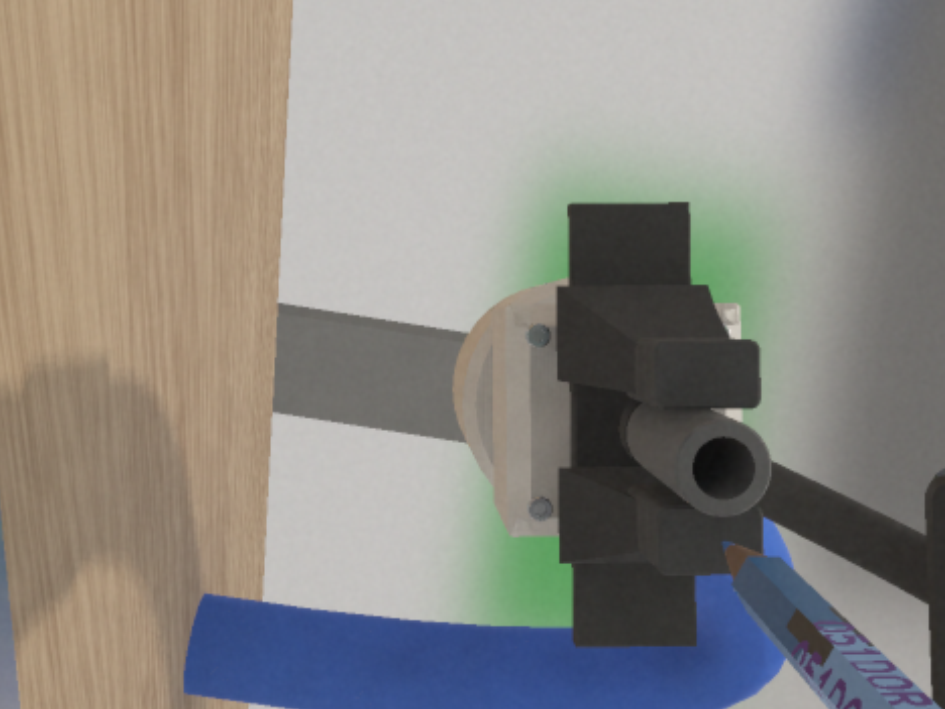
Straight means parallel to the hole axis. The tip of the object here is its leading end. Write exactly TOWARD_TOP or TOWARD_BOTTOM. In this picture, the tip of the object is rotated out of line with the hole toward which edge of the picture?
TOWARD_TOP
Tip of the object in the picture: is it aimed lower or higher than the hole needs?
higher
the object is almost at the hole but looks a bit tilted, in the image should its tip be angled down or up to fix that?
its tip should be angled down.
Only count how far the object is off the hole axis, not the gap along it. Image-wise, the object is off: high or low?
Low
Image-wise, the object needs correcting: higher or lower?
Higher
